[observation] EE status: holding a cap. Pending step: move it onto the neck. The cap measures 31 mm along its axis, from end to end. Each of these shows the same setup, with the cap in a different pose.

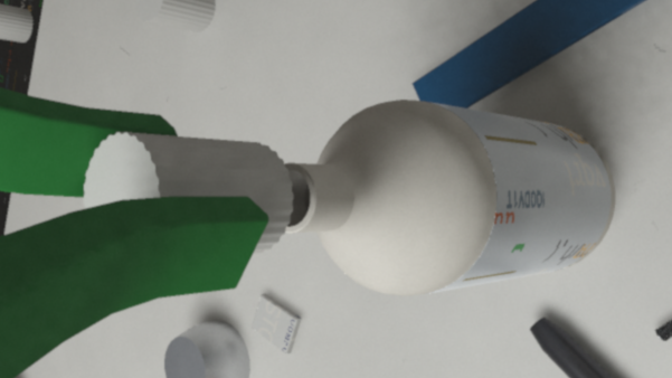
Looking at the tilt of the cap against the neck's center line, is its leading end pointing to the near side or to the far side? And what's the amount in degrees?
0 degrees
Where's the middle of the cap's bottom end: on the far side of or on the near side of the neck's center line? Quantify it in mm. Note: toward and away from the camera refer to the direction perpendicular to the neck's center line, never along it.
0.0 mm

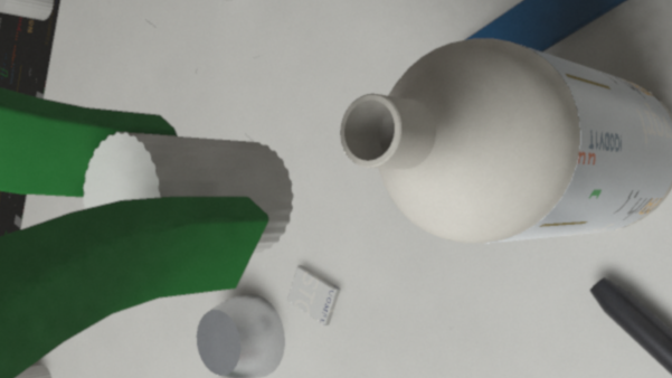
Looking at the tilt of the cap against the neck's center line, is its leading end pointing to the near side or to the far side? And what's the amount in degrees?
0 degrees
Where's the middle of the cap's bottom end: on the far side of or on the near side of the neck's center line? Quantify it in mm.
Far side, 14.5 mm

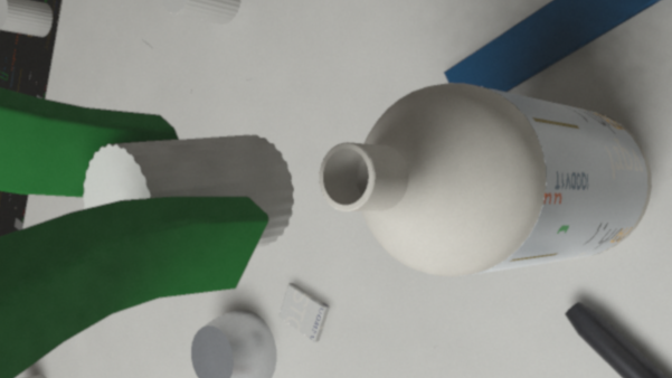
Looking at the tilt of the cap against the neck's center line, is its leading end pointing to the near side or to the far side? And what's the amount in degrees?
Near side, 3 degrees
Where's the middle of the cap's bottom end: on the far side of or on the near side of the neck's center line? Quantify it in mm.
Far side, 5.7 mm

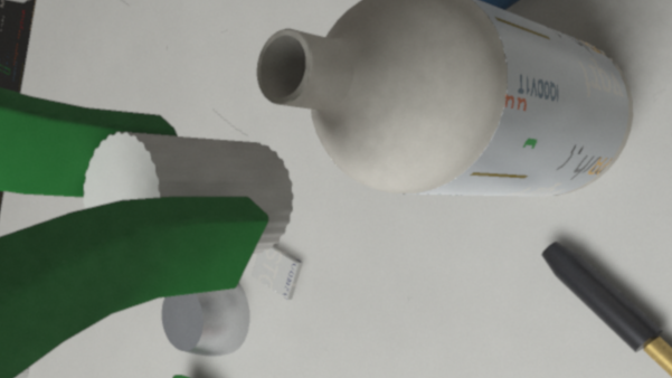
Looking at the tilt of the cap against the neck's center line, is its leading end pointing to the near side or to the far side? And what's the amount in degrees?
Far side, 1 degree
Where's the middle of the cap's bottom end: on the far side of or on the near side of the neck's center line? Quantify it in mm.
Far side, 2.7 mm

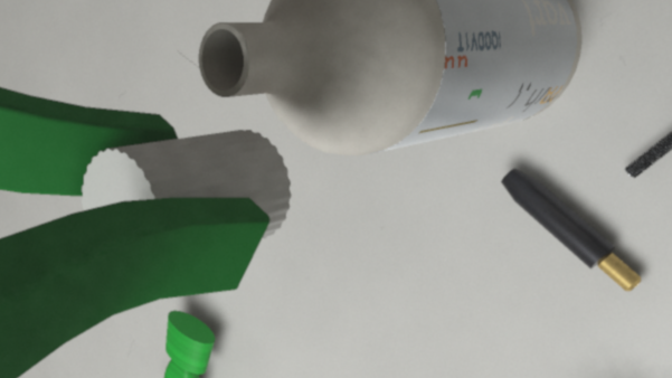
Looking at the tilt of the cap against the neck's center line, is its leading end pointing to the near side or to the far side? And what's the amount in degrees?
0 degrees
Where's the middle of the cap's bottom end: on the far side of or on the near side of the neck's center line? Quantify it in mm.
Near side, 2.9 mm

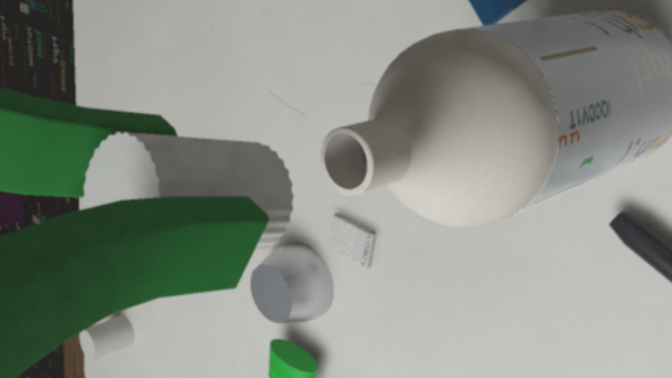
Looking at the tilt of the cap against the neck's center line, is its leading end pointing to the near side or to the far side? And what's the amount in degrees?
Far side, 8 degrees
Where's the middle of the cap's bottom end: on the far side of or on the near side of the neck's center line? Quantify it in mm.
Far side, 5.1 mm

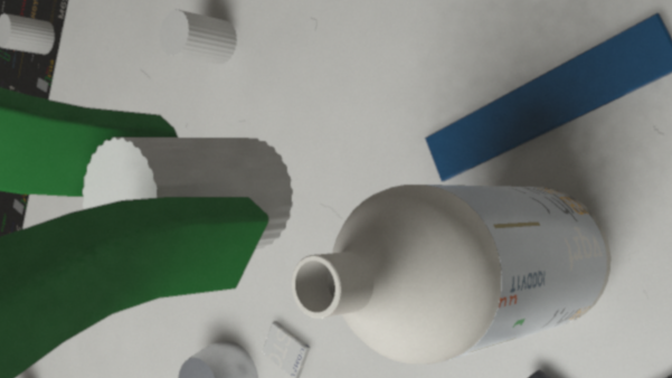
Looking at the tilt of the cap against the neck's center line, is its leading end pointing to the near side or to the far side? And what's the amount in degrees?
Near side, 1 degree
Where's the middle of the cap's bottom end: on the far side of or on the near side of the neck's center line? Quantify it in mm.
Near side, 8.4 mm

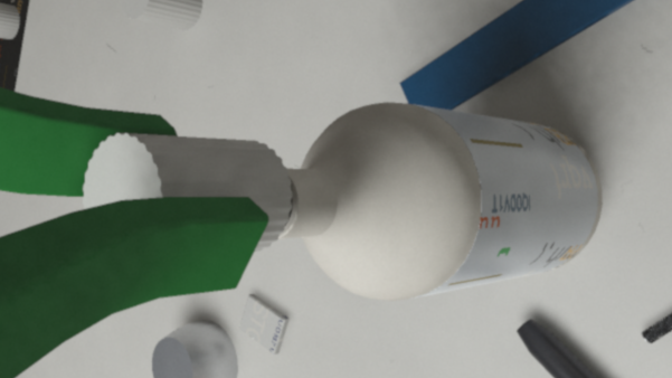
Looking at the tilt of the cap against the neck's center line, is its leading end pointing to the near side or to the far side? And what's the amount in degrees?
Far side, 1 degree
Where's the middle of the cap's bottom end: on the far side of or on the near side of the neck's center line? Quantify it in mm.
Near side, 0.4 mm
